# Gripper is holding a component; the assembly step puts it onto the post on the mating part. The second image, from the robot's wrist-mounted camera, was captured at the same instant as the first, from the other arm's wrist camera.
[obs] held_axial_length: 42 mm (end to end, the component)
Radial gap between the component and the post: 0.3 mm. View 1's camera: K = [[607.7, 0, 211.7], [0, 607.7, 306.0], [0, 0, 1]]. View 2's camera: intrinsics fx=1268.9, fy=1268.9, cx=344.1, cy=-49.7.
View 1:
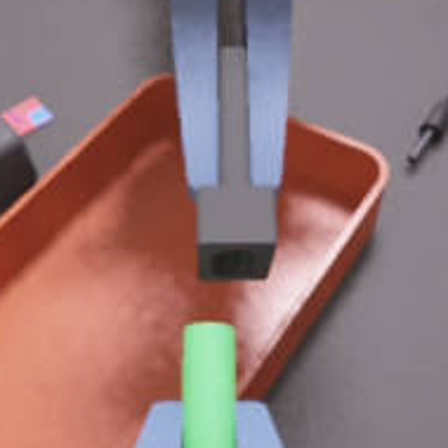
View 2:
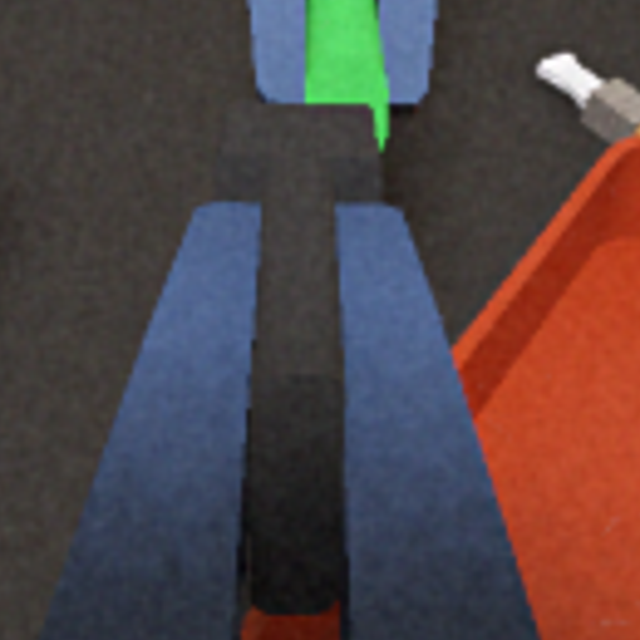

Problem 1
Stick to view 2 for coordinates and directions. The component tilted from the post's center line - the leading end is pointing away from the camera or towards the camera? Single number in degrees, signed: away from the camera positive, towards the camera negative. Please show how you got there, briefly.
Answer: Leading end at (297, 191)
30 mm back along its center line: (296, 386)
If it were straight, that would be at (293, 388)
The difference has a component of 2.4 px towards the camera
At about 11.76 px/mm, that's 2.4 / 11.76 = 0.2 mm
Its rear end leans asin(0.2 / 30) = 0° that way
Answer: 0
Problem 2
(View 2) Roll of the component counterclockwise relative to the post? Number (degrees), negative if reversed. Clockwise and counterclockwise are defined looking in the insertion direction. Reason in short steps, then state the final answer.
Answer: Across its leading end, its midline runs from (223, 191) to (371, 192)
Matched to the post, that would run from (223, 191) to (371, 192)
So it's rolled about 0°
Answer: 0
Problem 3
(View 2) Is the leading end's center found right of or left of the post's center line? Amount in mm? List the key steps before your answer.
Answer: Leading end at (297, 191), post at (345, 111)
Gap along the axis ≈ 14.1 mm
Pushed straight on, it lands at (298, 128)
Its miss has a component of 47.5 px left
Scale that way ≈ 9.47 px/mm
Offset = 47.5 / 9.47 = 5.0 mm
Answer: Left, 5.0 mm
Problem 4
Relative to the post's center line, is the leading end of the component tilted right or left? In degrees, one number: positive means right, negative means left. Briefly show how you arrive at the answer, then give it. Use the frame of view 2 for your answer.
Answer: Leading end at (297, 191)
30 mm back along its center line: (296, 386)
If it were straight, that would be at (293, 388)
The difference has a component of 3.2 px right
At about 13.78 px/mm, that's 3.2 / 13.78 = 0.2 mm
Its rear end leans asin(0.2 / 30) = 0° that way
Answer: 0
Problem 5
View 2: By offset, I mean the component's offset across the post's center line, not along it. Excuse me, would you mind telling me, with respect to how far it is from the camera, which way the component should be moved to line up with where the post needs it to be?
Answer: Nearer the camera
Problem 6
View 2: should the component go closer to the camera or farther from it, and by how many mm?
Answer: closer to the camera, 1.8 mm
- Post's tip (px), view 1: (208, 334)
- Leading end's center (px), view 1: (235, 264)
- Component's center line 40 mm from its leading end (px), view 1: (231, 85)
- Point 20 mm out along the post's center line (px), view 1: (208, 231)
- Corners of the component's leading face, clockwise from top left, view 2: (222, 100), (374, 102), (368, 278), (223, 278)
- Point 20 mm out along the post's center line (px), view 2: (351, 203)
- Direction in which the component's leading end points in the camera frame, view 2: [-0.03, -0.29, 0.96]
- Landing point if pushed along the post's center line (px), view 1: (236, 337)
